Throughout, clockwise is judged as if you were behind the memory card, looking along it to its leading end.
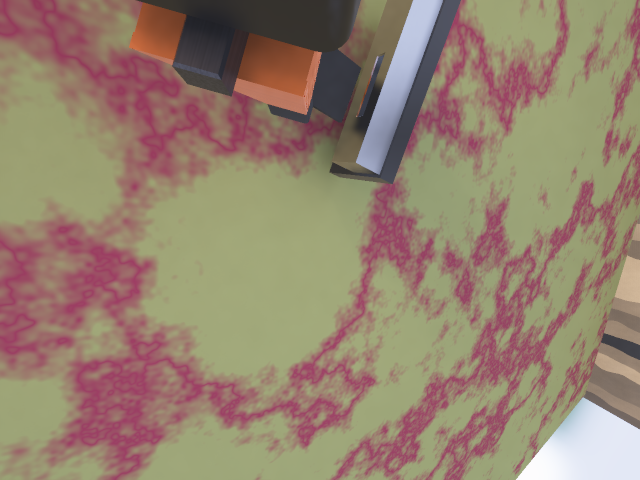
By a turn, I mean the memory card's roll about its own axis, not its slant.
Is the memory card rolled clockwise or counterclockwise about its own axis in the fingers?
Clockwise
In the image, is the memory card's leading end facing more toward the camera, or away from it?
Away
